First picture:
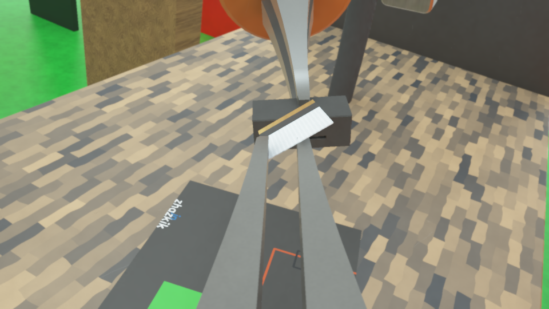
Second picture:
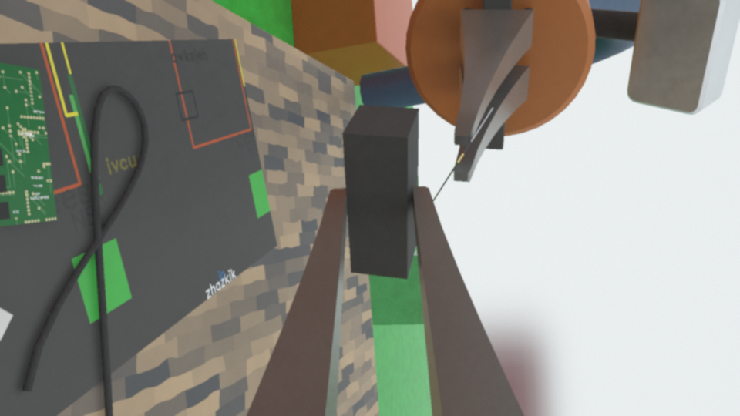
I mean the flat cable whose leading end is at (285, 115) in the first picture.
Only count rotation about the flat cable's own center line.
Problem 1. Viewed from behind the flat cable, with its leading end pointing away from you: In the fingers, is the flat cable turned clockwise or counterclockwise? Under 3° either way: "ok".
counterclockwise

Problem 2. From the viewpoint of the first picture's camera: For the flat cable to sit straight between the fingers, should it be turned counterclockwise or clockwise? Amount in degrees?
clockwise, 29°

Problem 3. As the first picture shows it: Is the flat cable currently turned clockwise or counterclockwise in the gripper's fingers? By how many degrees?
counterclockwise, 29°

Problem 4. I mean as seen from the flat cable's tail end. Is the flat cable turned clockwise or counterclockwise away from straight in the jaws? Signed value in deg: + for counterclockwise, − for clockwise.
29
